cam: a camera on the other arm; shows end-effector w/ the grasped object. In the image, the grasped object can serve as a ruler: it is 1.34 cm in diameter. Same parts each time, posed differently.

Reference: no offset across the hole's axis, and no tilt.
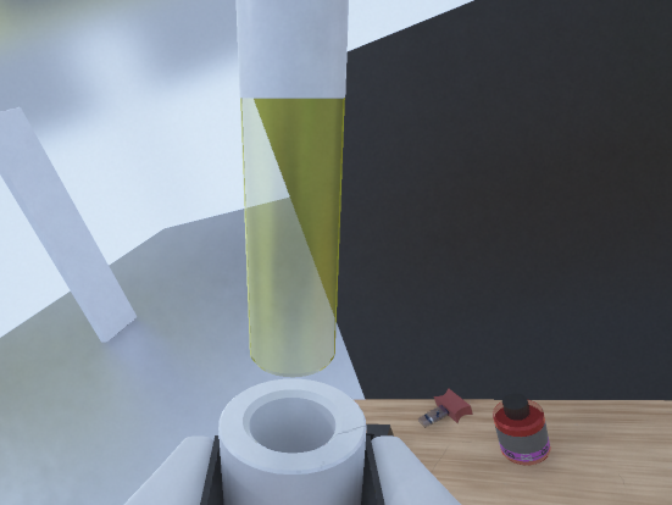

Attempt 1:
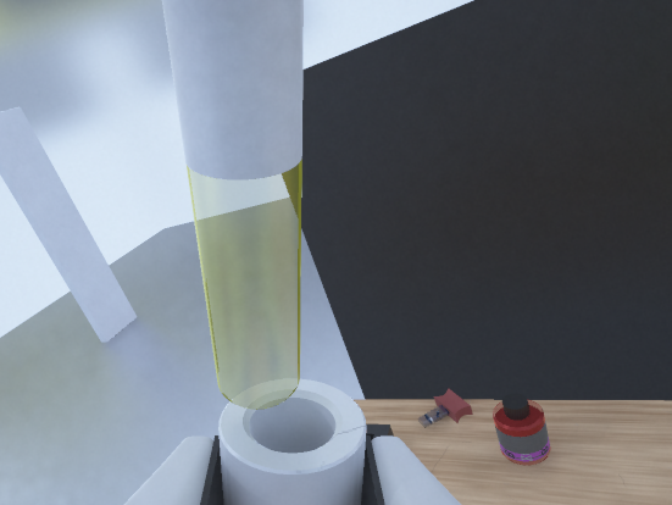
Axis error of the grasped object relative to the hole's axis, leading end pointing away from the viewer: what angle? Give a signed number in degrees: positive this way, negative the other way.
14.6
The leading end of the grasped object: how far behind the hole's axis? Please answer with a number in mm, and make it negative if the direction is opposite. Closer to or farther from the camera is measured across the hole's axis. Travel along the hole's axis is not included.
1.1
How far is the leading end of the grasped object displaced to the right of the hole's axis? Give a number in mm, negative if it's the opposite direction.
-5.4
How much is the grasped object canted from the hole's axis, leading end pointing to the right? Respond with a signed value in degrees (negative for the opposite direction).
0.8
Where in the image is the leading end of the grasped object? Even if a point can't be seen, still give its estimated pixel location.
(259,379)
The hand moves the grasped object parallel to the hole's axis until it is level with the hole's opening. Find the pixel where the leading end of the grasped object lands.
(260,414)
